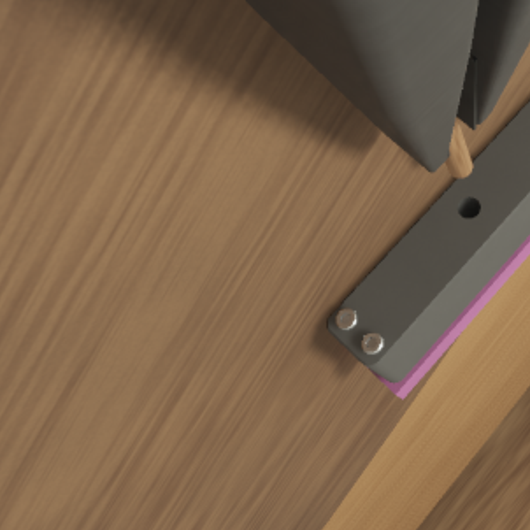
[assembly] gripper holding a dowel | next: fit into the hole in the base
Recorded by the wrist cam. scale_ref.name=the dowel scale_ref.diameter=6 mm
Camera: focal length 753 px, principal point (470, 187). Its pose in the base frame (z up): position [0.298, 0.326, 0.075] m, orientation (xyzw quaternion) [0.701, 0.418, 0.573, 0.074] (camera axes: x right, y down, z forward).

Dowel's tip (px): (460, 166)
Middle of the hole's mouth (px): (469, 207)
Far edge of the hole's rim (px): (465, 197)
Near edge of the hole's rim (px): (472, 218)
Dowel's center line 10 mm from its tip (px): (454, 151)
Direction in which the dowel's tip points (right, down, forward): [0.12, 0.31, 0.94]
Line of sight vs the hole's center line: 22°
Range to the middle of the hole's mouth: 20.4 cm
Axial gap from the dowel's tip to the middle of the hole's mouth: 25.5 mm
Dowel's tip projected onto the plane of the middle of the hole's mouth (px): (472, 204)
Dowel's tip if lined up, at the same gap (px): (456, 170)
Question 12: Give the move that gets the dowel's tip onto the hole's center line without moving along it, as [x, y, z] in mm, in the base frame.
[0.2, -1.3, 0.0]
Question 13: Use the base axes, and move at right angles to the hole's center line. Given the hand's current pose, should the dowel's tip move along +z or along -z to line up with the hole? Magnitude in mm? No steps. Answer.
0.0 mm
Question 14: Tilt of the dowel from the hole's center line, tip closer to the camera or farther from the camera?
Farther
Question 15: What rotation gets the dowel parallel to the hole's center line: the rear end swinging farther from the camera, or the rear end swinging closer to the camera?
Farther
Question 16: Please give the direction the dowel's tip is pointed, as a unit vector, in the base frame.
[0.97, 0.23, -0.04]
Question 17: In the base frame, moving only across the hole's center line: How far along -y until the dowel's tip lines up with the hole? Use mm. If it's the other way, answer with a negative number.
1.3
